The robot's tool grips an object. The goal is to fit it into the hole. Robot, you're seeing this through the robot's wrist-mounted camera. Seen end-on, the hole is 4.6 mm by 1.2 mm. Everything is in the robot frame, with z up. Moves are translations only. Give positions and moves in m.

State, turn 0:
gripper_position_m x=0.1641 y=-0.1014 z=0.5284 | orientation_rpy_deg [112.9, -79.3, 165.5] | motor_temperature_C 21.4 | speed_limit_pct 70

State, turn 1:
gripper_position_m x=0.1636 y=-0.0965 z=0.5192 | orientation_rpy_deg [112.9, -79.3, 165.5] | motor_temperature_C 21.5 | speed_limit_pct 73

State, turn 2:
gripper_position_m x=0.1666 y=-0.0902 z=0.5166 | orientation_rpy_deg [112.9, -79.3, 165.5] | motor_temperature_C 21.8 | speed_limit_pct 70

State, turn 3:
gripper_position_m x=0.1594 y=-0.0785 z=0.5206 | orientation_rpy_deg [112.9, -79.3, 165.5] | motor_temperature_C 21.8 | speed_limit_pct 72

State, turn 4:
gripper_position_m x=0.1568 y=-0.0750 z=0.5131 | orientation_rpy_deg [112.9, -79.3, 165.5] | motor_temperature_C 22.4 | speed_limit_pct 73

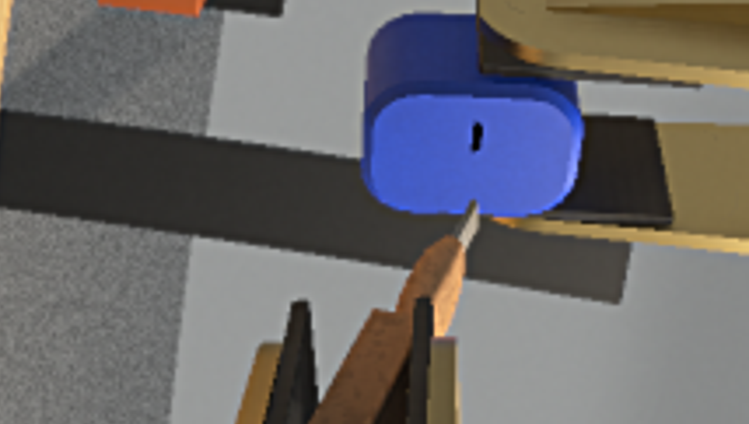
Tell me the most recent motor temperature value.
22.4 C
